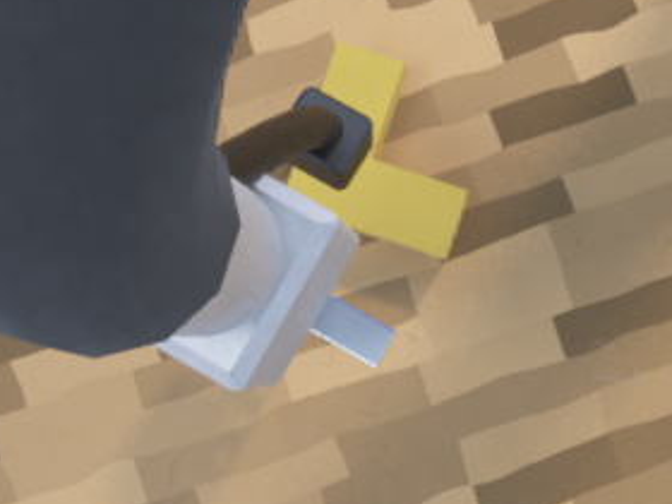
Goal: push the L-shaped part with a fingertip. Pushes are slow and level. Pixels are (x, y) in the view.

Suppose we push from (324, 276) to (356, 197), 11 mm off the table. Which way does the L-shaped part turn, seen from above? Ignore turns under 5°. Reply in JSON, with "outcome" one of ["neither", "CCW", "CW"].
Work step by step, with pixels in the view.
In the view, it goes mostly up.
The center of mass is at (368, 163).
The push's line passes through the center of mass.
Pushing up, through the center of mass, slides it with almost no turn.
Answer: {"outcome": "neither"}
